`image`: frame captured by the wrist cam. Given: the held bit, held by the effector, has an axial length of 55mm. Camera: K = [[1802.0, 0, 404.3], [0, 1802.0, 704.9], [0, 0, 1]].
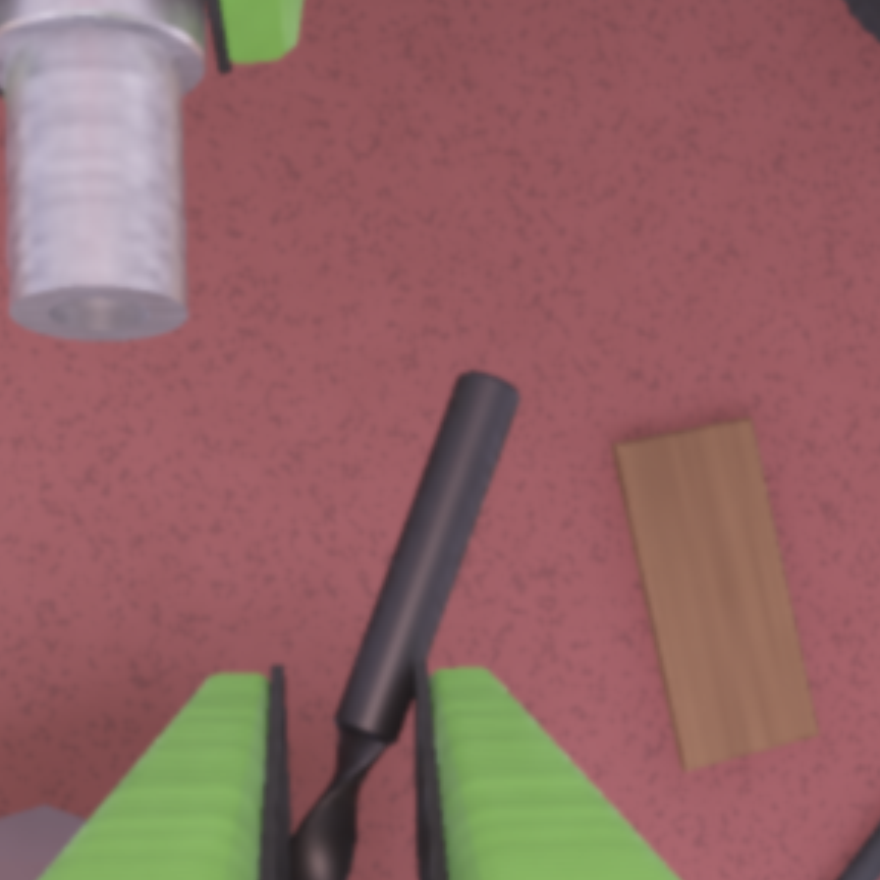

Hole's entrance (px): (99, 314)
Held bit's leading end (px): (491, 381)
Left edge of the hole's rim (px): (49, 315)
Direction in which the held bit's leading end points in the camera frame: [0.34, -0.94, 0.08]
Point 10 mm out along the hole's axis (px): (103, 485)
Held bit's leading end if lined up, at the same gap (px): (99, 328)
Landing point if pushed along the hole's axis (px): (490, 369)
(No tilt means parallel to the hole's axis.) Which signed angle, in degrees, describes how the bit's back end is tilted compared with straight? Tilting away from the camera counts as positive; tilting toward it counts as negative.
+2°
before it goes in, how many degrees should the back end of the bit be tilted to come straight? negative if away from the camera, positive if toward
+2°
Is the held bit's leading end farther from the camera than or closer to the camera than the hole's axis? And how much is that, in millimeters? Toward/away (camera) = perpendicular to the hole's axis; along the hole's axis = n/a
13 mm farther
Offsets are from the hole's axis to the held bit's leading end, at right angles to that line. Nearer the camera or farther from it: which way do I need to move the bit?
Nearer the camera.
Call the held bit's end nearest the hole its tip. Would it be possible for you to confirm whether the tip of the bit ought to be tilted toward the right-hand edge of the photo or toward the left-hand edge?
It ought to be tilted toward the left-hand edge.
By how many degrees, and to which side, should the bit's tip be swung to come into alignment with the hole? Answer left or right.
22 degrees, left
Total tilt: 22°
